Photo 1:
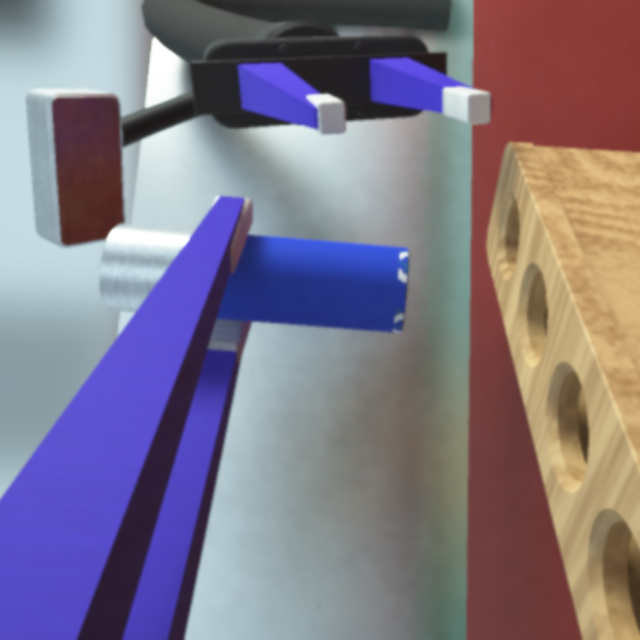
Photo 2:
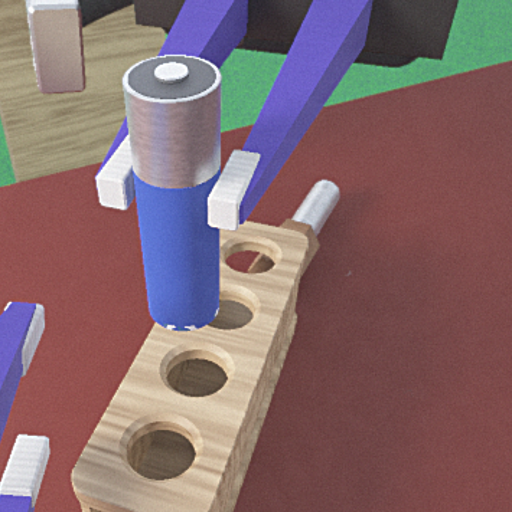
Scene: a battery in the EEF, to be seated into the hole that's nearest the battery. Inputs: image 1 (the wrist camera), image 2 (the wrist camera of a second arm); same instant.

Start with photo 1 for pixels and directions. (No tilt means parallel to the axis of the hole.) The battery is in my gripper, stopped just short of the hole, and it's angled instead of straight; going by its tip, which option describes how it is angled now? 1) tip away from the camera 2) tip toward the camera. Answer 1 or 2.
2
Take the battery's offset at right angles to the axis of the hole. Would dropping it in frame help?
Yes
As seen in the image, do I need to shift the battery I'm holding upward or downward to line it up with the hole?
downward
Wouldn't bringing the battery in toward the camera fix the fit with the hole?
Yes
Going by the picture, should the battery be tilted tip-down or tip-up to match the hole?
tip-up
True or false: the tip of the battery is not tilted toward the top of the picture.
True
